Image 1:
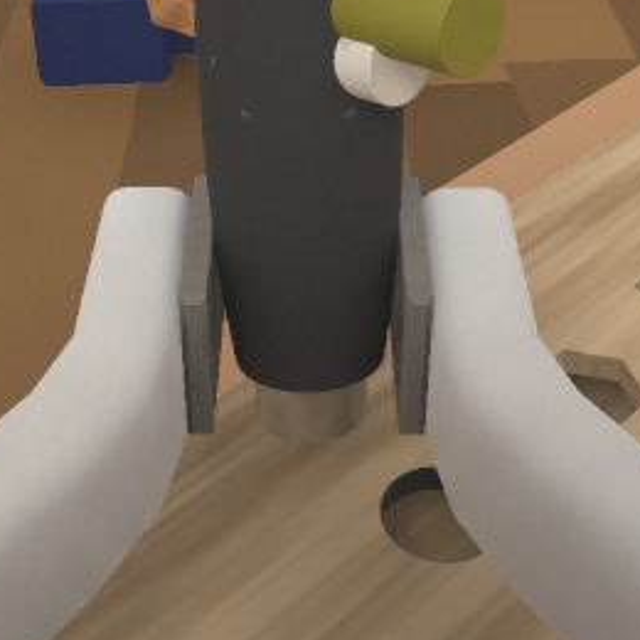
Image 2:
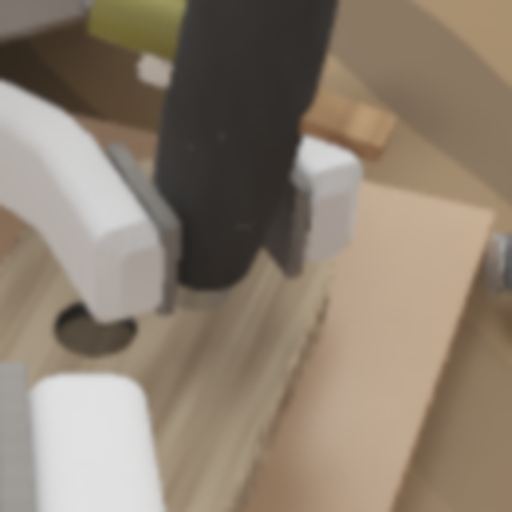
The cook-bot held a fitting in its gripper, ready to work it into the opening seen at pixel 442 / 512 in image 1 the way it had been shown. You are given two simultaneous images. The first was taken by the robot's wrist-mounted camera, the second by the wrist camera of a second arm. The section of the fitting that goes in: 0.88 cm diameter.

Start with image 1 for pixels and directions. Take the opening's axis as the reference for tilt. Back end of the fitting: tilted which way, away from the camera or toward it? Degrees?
Away from the camera, 10°
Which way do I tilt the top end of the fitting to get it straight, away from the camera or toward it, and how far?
Toward the camera, 10 degrees
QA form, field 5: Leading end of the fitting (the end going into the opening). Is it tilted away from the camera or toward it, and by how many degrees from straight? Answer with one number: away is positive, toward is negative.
-10°
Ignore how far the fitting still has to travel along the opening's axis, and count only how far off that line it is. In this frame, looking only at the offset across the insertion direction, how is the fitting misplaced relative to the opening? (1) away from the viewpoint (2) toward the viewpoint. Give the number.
1
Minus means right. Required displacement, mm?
-11 mm
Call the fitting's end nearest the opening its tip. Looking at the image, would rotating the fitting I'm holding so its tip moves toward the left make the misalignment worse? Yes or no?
No
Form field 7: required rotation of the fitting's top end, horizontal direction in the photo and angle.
Right, 3°
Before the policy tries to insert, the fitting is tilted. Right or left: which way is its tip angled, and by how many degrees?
Right, 3 degrees
